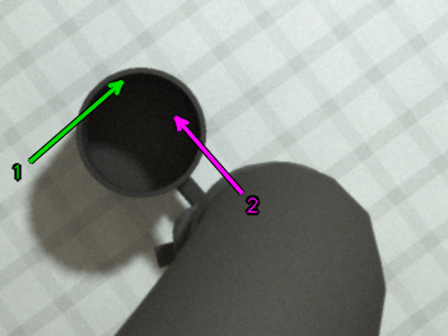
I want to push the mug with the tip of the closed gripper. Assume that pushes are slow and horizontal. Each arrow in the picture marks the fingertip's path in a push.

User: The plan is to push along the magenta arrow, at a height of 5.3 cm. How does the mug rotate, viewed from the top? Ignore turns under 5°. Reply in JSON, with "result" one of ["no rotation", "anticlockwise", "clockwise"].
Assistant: {"result": "anticlockwise"}
